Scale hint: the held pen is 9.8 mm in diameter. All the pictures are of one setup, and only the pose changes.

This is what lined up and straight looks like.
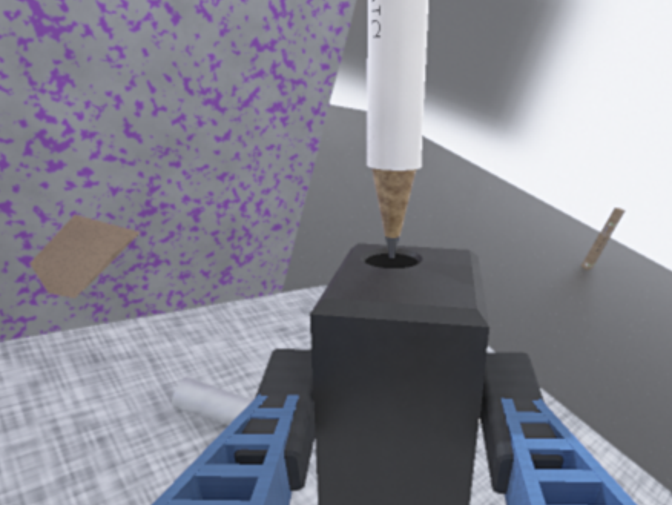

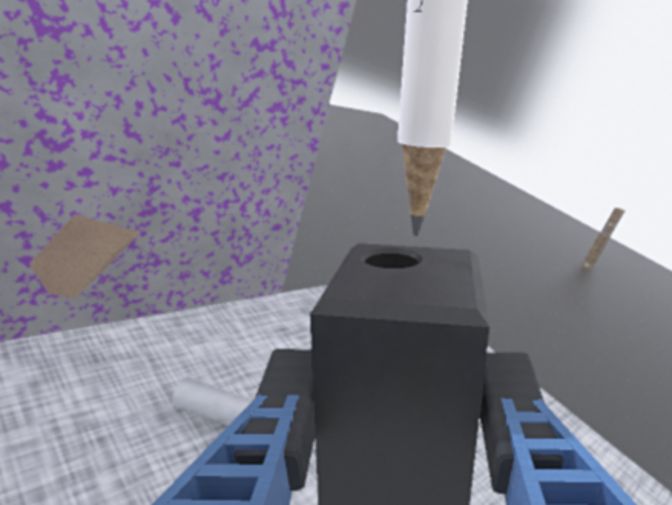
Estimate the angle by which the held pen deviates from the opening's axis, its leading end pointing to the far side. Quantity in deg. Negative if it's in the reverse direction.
1
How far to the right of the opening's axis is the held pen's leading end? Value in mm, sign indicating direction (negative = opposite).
4.6
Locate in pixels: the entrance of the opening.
[391, 257]
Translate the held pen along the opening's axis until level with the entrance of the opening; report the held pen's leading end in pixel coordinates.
[414, 255]
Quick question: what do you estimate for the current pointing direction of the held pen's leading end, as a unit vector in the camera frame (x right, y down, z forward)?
[-0.08, 0.93, 0.37]

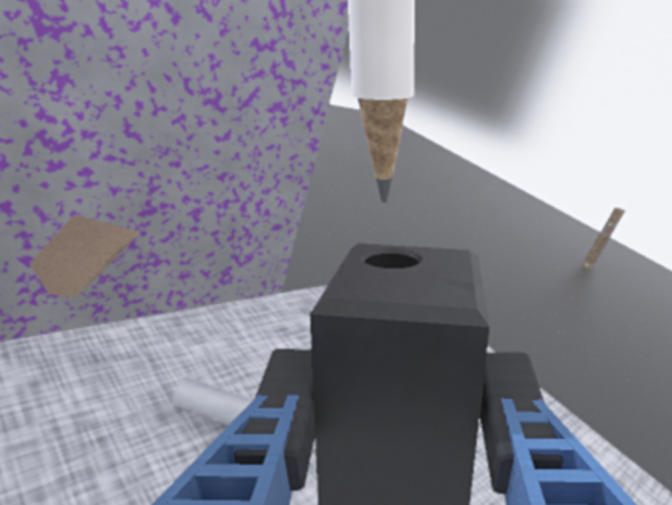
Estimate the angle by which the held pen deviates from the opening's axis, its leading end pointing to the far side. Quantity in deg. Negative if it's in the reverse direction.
6
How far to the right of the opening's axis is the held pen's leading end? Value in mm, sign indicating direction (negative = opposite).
-1.6
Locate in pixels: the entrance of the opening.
[391, 257]
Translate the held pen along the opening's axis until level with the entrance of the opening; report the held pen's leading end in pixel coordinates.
[383, 266]
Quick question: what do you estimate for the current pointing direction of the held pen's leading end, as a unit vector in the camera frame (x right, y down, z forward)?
[0.00, 0.89, 0.45]

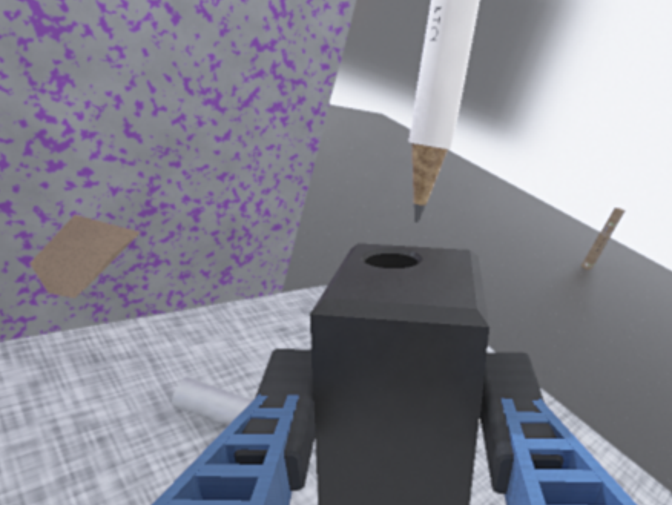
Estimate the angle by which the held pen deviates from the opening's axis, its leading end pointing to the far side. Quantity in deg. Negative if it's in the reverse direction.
-5
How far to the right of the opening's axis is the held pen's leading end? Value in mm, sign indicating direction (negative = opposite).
5.0
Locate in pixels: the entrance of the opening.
[391, 257]
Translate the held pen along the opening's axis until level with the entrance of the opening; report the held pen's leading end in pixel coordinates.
[416, 229]
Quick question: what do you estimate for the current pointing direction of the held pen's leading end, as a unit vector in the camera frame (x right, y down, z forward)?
[-0.16, 0.95, 0.27]
